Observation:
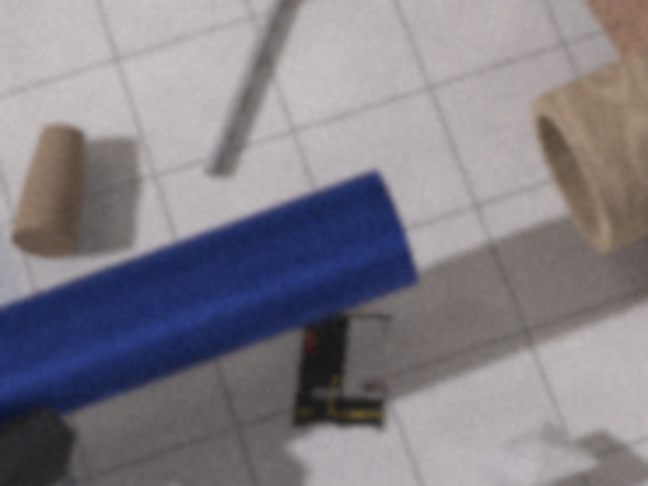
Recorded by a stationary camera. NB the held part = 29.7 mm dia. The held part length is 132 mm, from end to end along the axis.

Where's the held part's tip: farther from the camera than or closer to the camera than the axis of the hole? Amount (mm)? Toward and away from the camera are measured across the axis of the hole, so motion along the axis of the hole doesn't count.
Hard to tell from this view: probably between 11.0 mm closer and 6.0 mm farther. A closer look or another angle would help.
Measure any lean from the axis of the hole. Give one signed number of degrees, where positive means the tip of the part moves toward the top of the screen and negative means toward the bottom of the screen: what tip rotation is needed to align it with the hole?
5
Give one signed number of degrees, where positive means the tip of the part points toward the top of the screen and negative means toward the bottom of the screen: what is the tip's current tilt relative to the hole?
-5
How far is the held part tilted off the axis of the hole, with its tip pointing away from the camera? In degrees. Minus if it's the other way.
-2
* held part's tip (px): (396, 226)
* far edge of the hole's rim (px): (556, 181)
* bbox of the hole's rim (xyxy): [538, 114, 601, 237]
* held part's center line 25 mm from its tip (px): (298, 262)
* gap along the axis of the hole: 42.9 mm
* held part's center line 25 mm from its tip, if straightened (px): (301, 270)
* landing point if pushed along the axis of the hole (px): (554, 152)
